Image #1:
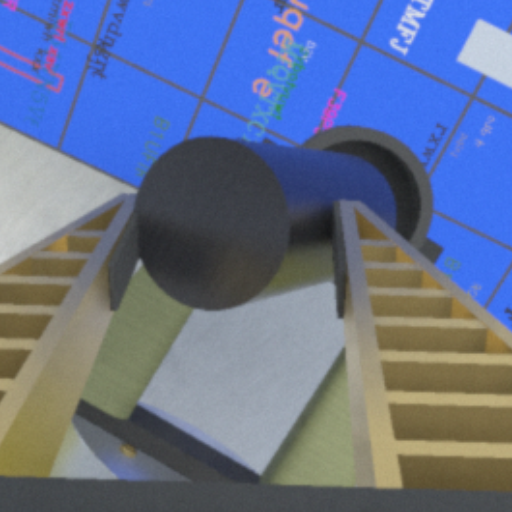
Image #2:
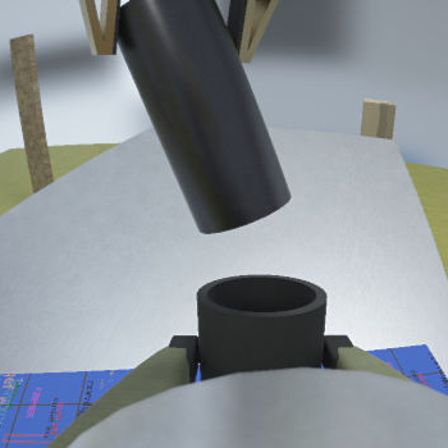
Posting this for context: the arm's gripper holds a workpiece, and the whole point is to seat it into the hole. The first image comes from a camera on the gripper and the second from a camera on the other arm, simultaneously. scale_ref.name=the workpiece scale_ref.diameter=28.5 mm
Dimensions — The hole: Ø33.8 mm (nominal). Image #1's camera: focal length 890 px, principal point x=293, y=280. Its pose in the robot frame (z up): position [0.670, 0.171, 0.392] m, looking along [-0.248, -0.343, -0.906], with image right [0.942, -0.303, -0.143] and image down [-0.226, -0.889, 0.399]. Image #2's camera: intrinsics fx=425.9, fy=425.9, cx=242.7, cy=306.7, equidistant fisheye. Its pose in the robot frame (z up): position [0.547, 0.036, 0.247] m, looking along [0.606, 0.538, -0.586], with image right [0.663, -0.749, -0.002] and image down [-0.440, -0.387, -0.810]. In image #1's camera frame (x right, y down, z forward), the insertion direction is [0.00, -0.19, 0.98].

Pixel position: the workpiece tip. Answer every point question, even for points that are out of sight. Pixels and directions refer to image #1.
x=336, y=215

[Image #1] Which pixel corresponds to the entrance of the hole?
x=355, y=206

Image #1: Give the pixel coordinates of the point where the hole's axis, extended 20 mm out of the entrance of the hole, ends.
x=361, y=214

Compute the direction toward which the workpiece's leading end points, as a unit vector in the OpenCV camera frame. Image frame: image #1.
[0.37, -0.09, 0.93]

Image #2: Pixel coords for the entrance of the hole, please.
x=262, y=292

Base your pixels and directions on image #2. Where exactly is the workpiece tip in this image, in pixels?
x=244, y=211

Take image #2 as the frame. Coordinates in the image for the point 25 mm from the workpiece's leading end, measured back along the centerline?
x=211, y=130

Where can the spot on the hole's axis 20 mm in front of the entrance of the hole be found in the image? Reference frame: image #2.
x=262, y=228

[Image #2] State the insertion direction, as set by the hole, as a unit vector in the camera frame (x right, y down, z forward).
[0.00, 0.94, 0.35]

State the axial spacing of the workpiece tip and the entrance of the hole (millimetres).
25.5

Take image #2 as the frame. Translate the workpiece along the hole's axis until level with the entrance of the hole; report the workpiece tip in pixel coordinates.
x=244, y=295

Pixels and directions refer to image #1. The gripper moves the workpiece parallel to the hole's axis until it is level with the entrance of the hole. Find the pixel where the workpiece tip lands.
x=331, y=204

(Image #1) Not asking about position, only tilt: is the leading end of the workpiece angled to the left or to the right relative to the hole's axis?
Right

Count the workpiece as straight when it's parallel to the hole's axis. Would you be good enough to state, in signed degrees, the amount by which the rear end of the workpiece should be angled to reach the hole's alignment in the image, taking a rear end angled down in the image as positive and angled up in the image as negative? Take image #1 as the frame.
+5°

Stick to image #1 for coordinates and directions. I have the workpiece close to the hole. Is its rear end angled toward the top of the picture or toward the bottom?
Top
